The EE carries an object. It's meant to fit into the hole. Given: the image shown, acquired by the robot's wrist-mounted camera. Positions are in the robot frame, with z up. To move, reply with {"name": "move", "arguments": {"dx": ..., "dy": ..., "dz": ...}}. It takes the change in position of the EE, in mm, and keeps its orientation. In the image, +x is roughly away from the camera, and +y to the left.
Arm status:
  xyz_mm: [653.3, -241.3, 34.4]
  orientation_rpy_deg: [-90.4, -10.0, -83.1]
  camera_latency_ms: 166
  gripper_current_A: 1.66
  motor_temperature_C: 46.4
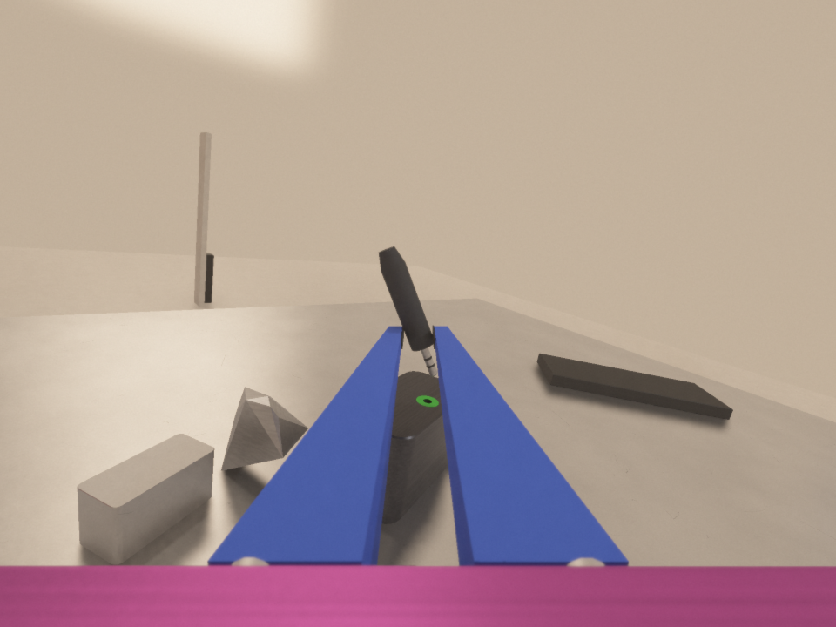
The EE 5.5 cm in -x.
{"name": "move", "arguments": {"dx": -55.0, "dy": 0.0, "dz": 0.0}}

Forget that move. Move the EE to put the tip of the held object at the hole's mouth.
{"name": "move", "arguments": {"dx": 2.6, "dy": 0.6, "dz": -13.7}}
